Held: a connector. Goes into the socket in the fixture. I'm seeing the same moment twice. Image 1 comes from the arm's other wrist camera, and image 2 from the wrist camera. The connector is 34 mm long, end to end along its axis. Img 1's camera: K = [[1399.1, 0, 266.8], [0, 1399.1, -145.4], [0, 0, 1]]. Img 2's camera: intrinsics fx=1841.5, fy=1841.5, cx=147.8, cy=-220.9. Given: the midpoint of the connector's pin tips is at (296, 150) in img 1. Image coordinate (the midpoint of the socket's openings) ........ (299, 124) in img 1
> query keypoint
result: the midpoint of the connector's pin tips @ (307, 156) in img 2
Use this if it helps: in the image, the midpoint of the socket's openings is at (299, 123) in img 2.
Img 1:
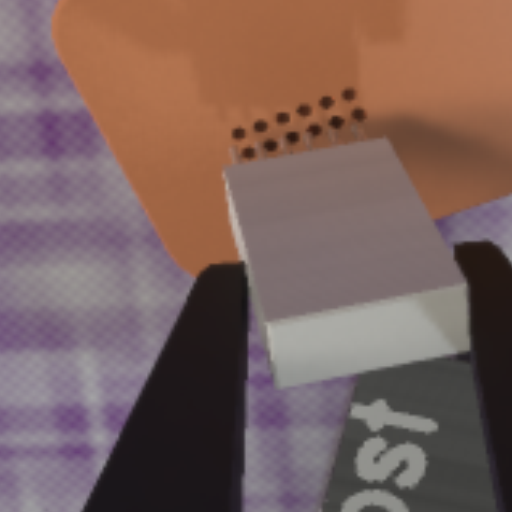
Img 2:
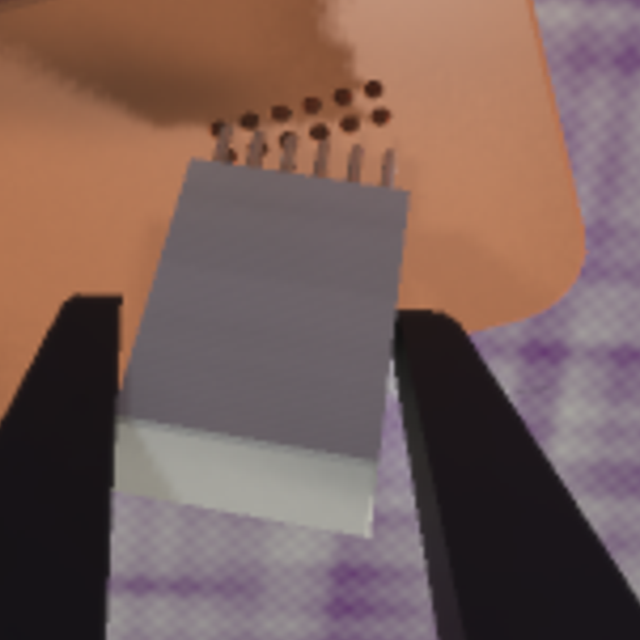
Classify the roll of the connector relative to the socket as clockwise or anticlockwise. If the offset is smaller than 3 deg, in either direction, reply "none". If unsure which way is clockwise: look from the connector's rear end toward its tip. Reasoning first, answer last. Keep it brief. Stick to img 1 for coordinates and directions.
Across its tip, its midline runs from (235, 161) to (357, 139)
Matched to the socket, that would run from (241, 178) to (352, 122)
So it's rolled about 18° clockwise
So: Clockwise

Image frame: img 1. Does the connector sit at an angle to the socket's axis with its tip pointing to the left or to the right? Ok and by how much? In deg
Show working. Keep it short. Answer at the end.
Tip at (296, 150)
30 mm back along its center line: (361, 310)
If it were straight, that would be at (278, 350)
The difference has a component of 78.3 px to the right
At about 12.24 px/mm, that's 78.3 / 12.24 = 6.4 mm
Its rear end leans asin(6.4 / 30) = 12° that way, so its tip points to the left
So: Left, 12 deg

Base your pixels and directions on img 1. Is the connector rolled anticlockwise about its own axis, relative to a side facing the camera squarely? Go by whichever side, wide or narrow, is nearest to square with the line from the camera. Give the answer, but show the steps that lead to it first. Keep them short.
Across its tip, its midline runs from (235, 161) to (357, 139)
Square to the camera, that would run from (239, 174) to (354, 126)
So it's rolled about 14° clockwise
So: No

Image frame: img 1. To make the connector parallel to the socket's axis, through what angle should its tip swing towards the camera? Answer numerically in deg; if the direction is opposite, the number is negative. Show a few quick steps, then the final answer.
Tip at (296, 150)
30 mm back along its center line: (361, 310)
If it were straight, that would be at (278, 350)
The difference has a component of 40.6 px nearer to the camera
At about 9.96 px/mm, that's 40.6 / 9.96 = 4.1 mm
Its rear end leans asin(4.1 / 30) = 8° that way, so its tip points further from the camera
So: 8
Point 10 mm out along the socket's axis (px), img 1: (294, 178)
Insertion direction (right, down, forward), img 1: [0.07, -0.35, 0.93]
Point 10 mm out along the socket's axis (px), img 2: (315, 190)
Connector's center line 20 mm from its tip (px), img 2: (271, 326)
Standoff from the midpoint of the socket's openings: 5.0 mm
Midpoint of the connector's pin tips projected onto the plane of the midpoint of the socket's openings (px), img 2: (299, 124)
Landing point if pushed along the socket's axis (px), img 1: (299, 124)

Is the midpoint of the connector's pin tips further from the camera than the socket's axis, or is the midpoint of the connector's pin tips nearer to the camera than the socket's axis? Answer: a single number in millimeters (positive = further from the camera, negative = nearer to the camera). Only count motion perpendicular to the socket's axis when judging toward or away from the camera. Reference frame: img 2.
0.0
